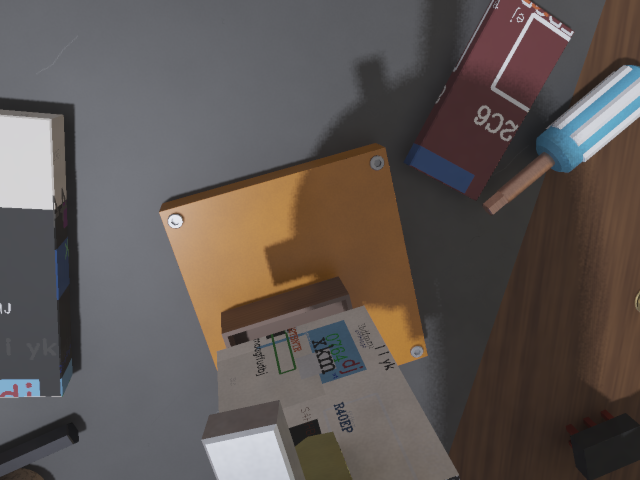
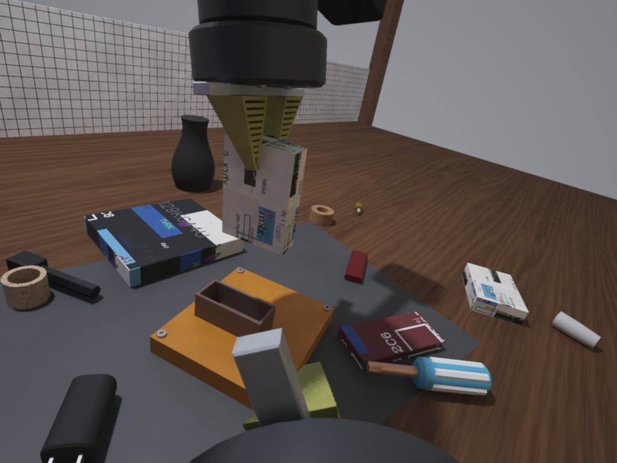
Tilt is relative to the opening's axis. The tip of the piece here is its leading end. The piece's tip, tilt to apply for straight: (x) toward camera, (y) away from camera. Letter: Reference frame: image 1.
y
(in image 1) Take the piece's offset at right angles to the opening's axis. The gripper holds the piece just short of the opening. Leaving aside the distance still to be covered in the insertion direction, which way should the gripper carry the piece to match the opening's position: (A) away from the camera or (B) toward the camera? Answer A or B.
A
